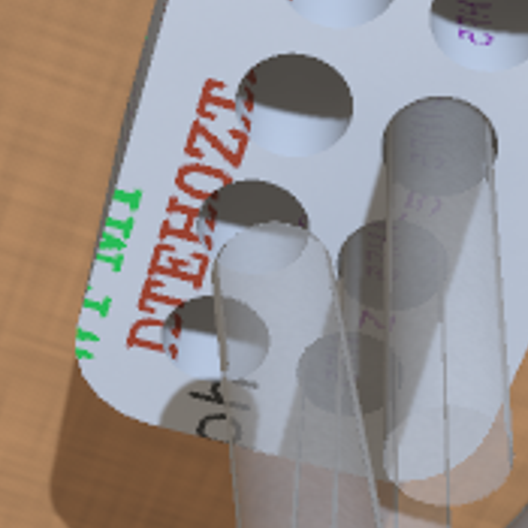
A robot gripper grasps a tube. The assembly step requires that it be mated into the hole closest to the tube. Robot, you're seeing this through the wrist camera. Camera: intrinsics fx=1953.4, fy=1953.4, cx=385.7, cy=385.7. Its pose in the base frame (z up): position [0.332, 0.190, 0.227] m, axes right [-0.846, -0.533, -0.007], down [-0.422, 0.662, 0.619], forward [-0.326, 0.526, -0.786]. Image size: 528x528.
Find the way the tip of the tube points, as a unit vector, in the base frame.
[0.10, 0.09, -0.99]
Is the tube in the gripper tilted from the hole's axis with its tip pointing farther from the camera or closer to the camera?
farther
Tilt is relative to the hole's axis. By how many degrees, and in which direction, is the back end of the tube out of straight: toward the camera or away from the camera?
2°, toward the camera
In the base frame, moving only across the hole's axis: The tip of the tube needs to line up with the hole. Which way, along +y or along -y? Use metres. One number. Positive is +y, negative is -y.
0.000
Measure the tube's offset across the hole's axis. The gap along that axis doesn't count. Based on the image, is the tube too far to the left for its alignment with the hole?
Yes
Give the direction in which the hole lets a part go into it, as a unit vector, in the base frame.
[0.00, 0.00, -1.00]
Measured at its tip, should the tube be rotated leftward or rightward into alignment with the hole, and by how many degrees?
Rightward, 8°
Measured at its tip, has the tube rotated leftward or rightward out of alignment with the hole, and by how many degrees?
Leftward, 8°
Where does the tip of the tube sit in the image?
(271, 268)
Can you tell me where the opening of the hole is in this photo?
(294, 106)
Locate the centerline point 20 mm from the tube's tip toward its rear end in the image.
(290, 396)
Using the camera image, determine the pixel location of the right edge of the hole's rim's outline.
(353, 111)
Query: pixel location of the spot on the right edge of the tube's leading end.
(325, 269)
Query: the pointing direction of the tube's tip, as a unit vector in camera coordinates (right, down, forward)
[-0.13, -0.60, 0.79]
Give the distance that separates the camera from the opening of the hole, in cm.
21.0 cm
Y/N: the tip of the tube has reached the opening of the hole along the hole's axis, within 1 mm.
no
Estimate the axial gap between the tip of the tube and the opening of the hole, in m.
0.031
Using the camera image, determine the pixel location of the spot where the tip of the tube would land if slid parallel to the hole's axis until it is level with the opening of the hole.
(286, 104)
